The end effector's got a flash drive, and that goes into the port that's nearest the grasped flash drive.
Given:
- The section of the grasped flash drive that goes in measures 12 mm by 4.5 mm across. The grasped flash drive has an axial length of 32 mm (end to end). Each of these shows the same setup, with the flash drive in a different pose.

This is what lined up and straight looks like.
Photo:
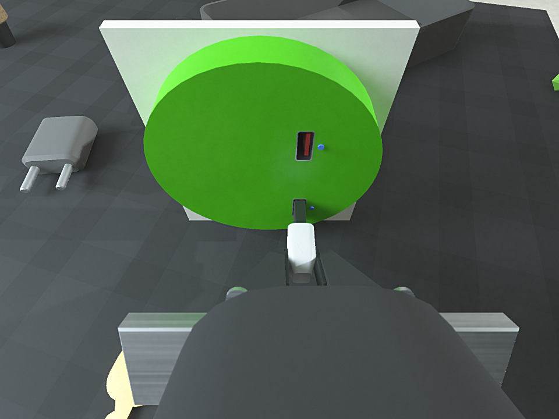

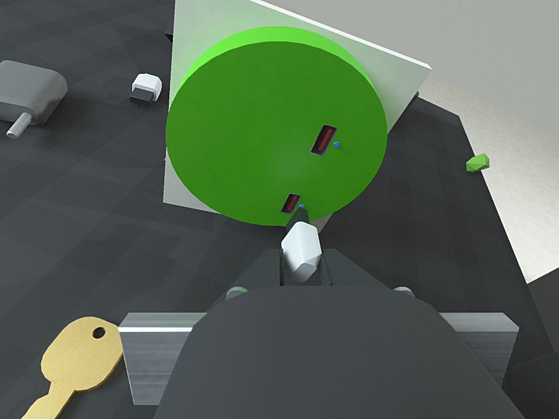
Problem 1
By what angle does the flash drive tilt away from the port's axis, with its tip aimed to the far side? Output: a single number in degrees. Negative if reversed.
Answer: +9

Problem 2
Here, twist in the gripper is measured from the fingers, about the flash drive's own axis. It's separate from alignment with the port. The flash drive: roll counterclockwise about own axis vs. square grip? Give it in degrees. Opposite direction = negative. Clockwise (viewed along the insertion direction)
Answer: -28

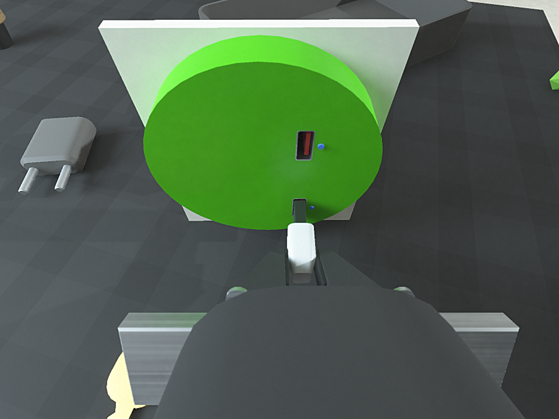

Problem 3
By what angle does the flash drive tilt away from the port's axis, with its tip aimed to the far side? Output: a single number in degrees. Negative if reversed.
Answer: 0

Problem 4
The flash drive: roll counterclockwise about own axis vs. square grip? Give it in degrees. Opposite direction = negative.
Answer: 0

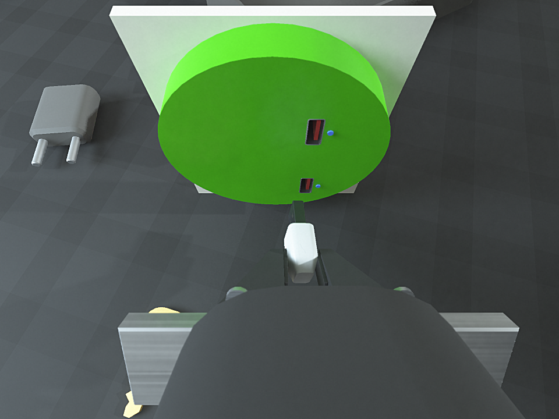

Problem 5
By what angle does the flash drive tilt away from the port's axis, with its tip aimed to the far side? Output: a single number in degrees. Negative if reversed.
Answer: +8

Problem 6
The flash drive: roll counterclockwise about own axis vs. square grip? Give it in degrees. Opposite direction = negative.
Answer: -8

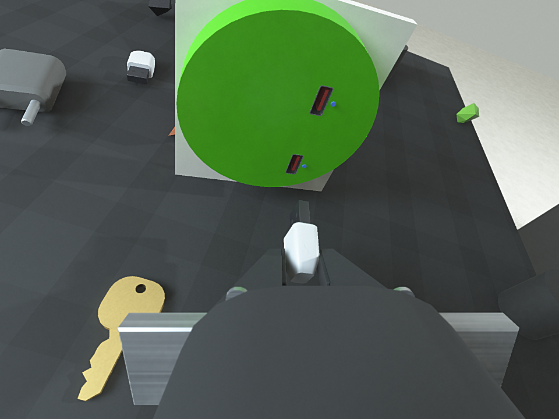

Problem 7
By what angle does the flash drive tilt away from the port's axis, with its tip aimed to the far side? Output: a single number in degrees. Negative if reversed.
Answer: -2

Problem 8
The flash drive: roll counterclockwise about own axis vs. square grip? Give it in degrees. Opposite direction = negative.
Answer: -17

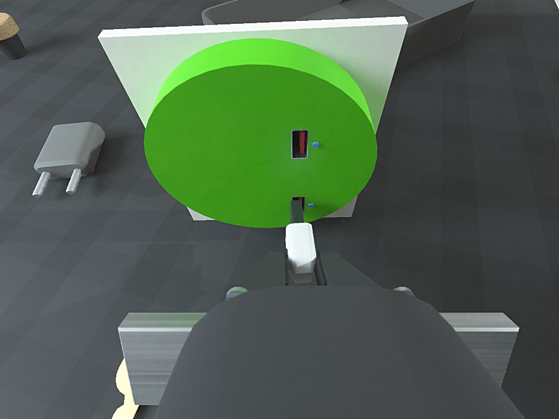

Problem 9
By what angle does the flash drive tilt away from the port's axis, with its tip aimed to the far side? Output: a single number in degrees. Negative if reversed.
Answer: 0

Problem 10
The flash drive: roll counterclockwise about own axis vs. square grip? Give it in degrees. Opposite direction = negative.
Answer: 0

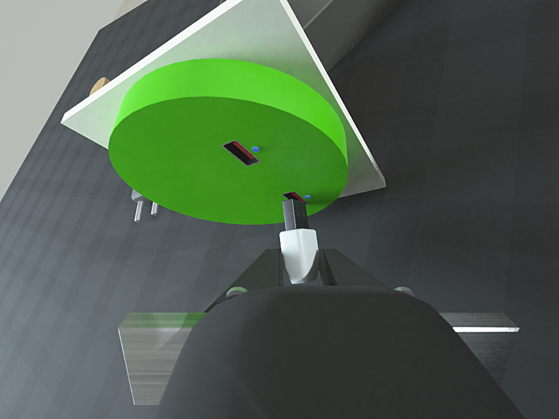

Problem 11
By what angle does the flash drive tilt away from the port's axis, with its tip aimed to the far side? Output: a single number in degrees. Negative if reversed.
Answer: -15

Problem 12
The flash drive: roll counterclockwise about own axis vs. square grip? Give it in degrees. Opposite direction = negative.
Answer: +30

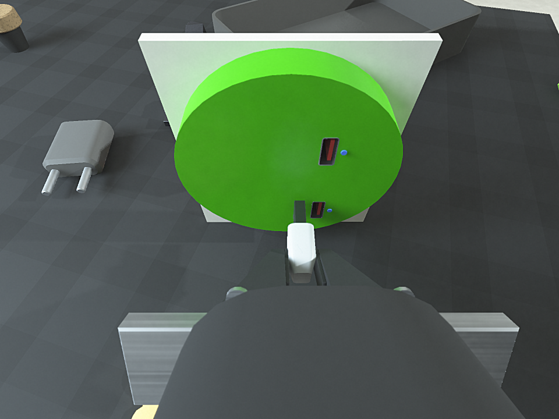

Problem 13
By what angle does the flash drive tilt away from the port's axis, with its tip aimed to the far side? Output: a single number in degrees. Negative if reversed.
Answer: 0

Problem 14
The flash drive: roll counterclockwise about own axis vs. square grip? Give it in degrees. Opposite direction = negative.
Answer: 0
